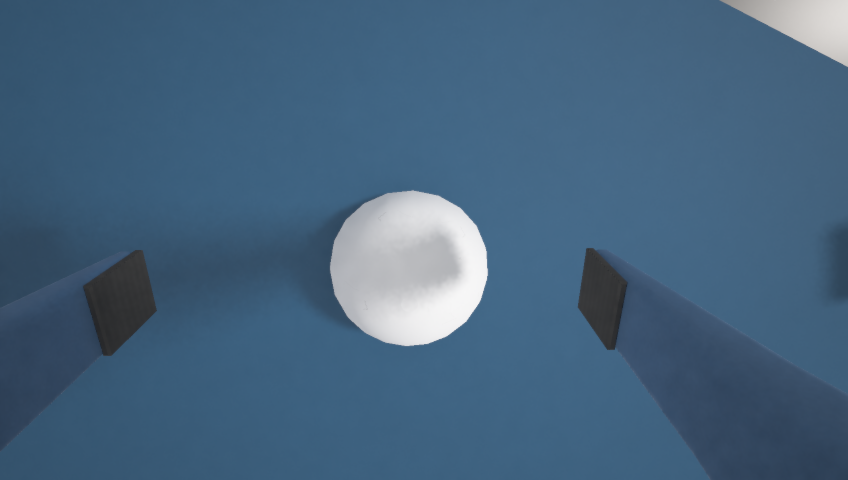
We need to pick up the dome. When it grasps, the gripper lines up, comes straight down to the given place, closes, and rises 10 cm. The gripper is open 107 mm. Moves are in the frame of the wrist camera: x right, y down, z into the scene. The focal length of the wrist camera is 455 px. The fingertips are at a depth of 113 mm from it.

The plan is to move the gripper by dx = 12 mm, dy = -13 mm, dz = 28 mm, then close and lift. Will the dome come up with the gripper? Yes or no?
No

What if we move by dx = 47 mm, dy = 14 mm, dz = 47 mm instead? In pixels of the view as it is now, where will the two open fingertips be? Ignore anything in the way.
(365, 308) and (666, 306)

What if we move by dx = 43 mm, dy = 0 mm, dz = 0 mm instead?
(326, 280) and (751, 277)
